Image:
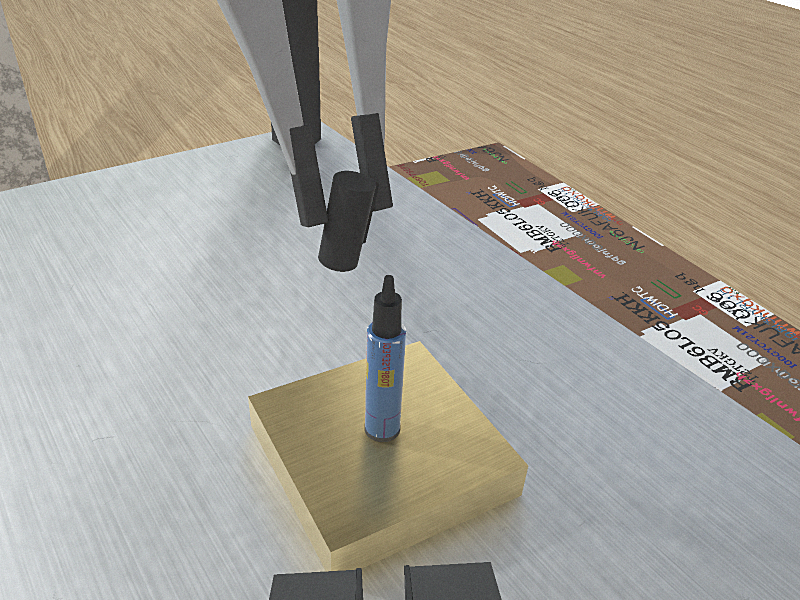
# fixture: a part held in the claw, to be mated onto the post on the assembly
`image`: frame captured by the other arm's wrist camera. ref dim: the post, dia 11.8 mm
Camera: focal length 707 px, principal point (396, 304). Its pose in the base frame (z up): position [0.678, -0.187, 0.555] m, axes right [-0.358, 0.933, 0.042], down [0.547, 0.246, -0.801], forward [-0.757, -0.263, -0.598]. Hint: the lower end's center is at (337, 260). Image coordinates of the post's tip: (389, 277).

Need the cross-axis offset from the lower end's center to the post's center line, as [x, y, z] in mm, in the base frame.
[-0.9, 20.6, 0.0]
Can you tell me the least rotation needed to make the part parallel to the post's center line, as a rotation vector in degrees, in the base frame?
[9, 5, 0]
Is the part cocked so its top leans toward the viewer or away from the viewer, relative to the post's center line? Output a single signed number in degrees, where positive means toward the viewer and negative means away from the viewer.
-1
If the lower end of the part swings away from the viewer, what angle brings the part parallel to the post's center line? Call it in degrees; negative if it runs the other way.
1
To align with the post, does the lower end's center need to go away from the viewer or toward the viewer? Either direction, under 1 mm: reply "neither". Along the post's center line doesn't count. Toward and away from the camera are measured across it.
Toward
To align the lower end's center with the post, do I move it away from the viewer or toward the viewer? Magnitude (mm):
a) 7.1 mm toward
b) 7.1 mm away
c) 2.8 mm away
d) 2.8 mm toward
a
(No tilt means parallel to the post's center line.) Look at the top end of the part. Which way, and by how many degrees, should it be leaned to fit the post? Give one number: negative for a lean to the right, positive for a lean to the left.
+10°
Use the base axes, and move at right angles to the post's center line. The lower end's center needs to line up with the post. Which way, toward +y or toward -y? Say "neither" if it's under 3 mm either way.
+y
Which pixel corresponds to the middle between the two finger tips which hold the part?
(347, 216)
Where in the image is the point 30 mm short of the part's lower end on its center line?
(352, 191)
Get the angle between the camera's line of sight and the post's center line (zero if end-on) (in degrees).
55°
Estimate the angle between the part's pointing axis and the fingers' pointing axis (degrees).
28°
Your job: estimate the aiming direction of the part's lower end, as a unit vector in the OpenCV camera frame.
[-0.22, 0.79, 0.57]
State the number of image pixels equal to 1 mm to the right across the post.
2.7
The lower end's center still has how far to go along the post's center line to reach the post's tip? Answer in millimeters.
2.4 mm
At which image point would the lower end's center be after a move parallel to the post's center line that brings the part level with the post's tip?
(338, 265)
